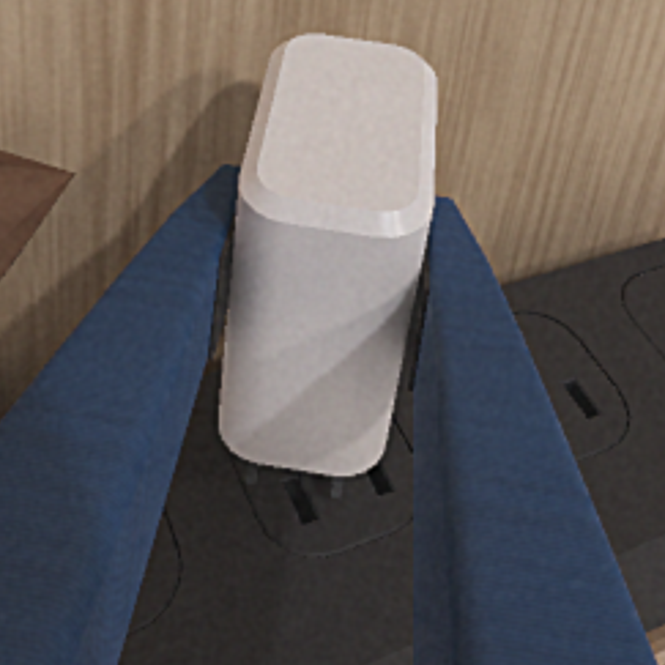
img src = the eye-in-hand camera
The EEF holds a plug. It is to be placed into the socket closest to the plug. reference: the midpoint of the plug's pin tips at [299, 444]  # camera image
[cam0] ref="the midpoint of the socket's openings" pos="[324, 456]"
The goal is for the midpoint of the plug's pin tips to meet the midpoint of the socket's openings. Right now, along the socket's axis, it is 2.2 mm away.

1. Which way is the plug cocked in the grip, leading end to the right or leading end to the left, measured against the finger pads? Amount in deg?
0°
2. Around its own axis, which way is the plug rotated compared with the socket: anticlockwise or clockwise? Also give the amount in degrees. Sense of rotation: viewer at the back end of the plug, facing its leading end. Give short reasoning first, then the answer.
Across its leading end, its midline runs from [254, 437] to [345, 451]
Matched to the socket, that would run from [257, 458] to [340, 430]
So it's rolled about 31° clockwise
Answer: Clockwise, 31°
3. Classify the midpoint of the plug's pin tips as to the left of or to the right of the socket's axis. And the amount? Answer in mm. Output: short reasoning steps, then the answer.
Leading end at [299, 444], socket at [324, 456]
Gap along the axis ≈ 2.2 mm
Pushed straight in, it lands at [298, 453]
Its miss has a component of 26.1 px to the left
Scale that way ≈ 6.42 px/mm
Offset = 26.1 / 6.42 = 4.1 mm
Answer: Left, 4.1 mm
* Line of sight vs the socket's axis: 36°
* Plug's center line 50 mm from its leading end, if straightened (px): [334, 201]
